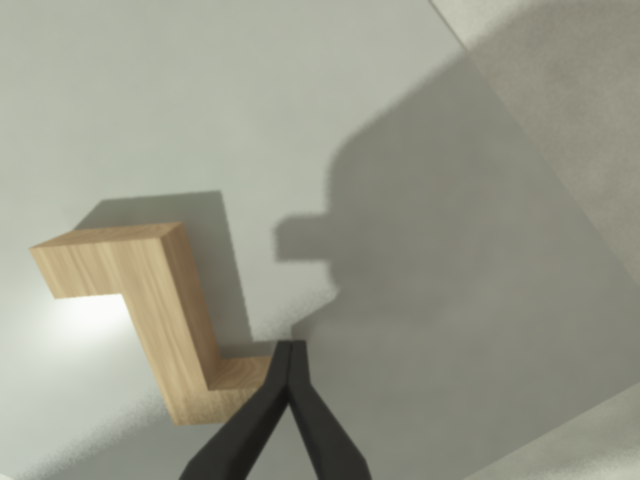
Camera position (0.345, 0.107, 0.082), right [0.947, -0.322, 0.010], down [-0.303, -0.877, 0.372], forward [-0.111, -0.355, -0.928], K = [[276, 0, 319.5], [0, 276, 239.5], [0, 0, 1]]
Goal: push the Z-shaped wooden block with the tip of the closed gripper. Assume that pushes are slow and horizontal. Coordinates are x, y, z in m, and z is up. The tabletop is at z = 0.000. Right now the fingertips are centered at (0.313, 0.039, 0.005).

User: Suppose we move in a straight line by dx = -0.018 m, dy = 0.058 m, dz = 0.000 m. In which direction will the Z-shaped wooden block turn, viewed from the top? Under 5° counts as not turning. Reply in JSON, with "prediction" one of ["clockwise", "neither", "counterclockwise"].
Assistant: {"prediction": "counterclockwise"}
